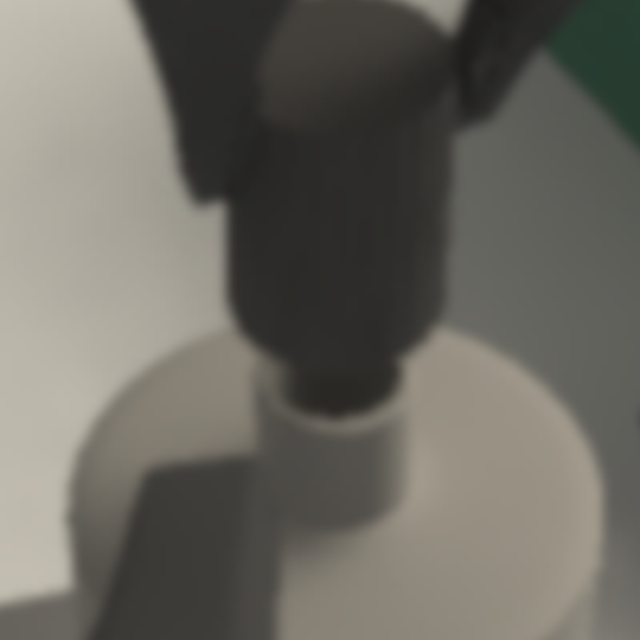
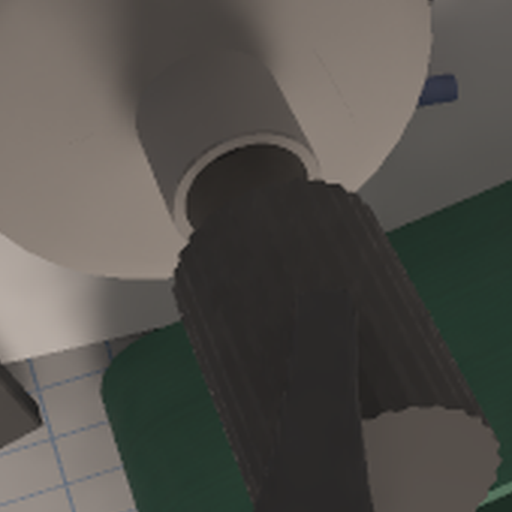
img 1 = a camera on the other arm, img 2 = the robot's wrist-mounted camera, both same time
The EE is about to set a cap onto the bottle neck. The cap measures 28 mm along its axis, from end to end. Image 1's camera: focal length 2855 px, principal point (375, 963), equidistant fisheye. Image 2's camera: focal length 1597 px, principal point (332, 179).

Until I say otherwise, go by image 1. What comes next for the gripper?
It's lined up and straight, so guide it straight on.
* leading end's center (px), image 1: (336, 296)
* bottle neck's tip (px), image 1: (335, 372)
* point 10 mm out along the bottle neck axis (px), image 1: (336, 296)
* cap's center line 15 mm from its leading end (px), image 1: (337, 175)
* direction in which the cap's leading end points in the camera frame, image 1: [-0.02, 0.54, 0.84]
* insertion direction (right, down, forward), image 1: [-0.02, 0.54, 0.84]
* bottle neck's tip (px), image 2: (247, 195)
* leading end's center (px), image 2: (277, 263)
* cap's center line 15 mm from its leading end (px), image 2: (330, 377)
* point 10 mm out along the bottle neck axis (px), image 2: (278, 262)
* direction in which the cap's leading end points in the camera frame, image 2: [-0.33, -0.62, 0.71]
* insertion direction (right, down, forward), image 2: [-0.33, -0.62, 0.72]
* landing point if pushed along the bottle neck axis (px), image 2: (245, 195)
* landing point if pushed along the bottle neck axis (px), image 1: (335, 374)
